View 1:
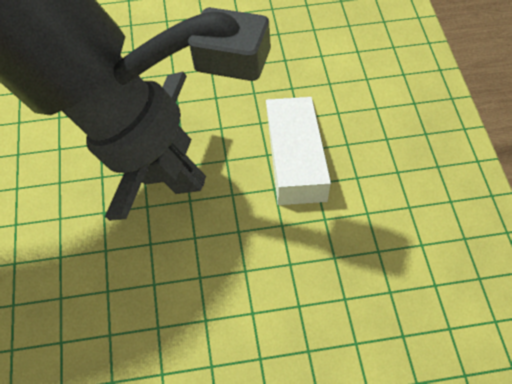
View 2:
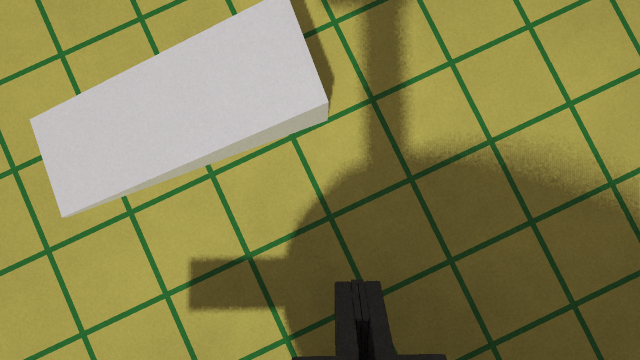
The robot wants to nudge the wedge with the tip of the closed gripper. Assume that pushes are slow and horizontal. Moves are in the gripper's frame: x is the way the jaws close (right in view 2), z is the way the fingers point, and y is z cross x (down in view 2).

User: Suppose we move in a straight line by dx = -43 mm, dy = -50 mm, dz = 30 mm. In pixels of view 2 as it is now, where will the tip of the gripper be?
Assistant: (217, 126)

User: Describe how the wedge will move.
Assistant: It slides along with almost no turn.

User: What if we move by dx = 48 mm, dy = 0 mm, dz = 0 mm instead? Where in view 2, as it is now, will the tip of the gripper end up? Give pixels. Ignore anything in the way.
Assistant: (510, 304)
